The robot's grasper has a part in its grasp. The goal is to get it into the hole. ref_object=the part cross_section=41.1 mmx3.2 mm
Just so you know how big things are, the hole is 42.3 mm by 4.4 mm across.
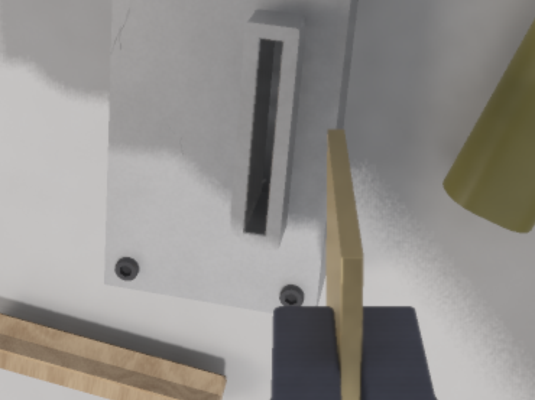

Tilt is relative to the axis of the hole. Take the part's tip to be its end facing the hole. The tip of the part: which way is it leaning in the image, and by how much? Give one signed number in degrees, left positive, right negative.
9°
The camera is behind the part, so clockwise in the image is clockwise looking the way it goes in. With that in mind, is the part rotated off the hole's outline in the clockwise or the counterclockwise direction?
It's rotated off in the counterclockwise direction.
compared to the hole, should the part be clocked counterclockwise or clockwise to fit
clockwise
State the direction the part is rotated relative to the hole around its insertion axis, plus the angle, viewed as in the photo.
counterclockwise, 5°
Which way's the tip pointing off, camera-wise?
Away from the camera.
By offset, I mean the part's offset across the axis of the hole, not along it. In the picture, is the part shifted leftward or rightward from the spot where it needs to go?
It's shifted rightward.
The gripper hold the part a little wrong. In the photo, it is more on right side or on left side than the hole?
Right side
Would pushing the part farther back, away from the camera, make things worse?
Yes
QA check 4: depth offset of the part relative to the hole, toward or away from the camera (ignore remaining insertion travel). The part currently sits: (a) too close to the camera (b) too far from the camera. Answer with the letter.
b
